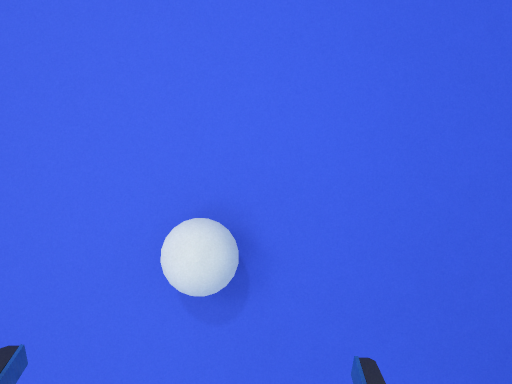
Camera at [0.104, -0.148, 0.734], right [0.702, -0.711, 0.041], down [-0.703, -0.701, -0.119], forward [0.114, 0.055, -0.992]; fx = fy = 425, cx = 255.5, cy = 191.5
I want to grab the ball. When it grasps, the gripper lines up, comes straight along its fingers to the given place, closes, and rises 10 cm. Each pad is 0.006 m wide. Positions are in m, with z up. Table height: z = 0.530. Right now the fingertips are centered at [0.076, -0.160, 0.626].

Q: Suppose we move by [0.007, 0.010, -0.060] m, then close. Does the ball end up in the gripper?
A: No

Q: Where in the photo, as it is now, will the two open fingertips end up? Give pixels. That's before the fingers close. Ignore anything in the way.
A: [99, 281] and [303, 289]
